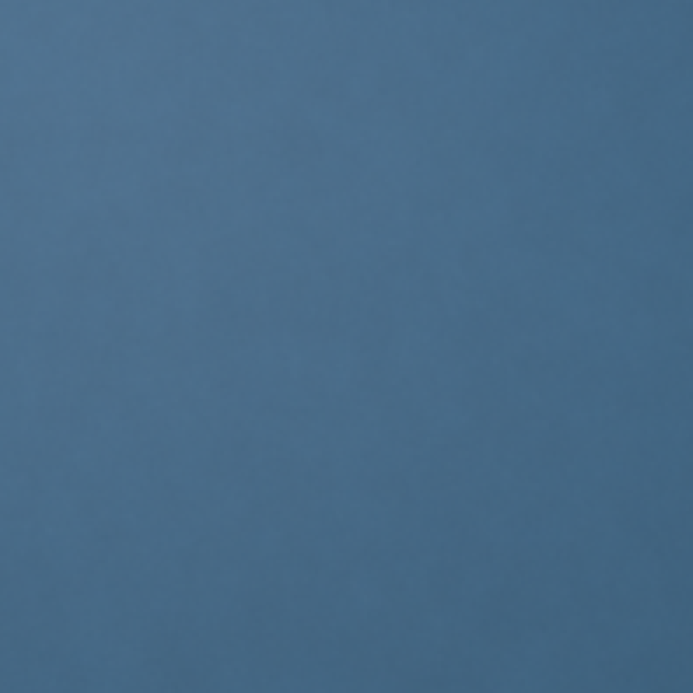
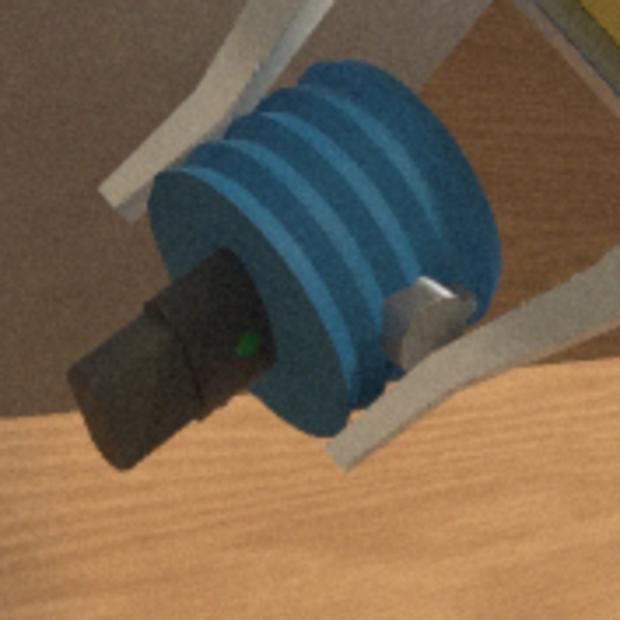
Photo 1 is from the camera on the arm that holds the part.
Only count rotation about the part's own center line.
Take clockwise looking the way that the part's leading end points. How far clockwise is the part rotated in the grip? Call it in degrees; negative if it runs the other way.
+30

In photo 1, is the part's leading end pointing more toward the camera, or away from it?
away

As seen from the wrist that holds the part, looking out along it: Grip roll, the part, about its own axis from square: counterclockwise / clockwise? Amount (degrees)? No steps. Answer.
clockwise, 30°

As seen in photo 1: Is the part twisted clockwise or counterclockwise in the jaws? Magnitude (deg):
clockwise, 30°

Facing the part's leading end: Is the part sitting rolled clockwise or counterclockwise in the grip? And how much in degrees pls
counterclockwise, 30°
